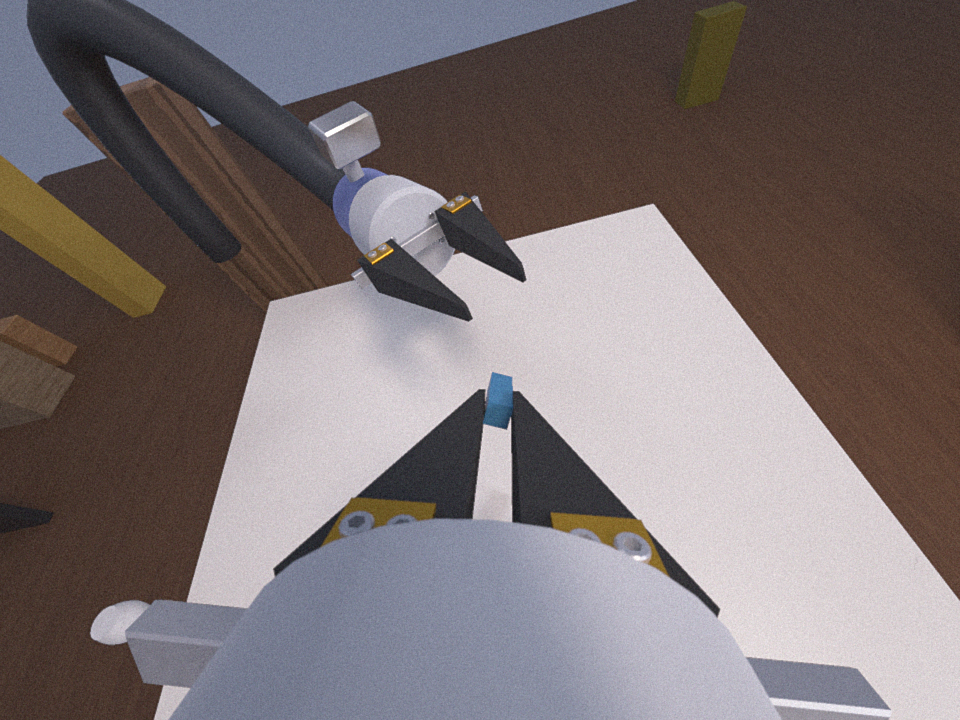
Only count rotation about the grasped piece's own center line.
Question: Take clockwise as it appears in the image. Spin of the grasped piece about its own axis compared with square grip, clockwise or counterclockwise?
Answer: Clockwise

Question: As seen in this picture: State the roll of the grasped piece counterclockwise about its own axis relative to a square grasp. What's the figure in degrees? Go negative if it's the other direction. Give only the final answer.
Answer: -11

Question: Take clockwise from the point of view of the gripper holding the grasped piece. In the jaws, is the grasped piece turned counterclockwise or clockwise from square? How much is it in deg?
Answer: Clockwise, 11 deg

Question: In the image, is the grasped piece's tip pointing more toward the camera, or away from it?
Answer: Away
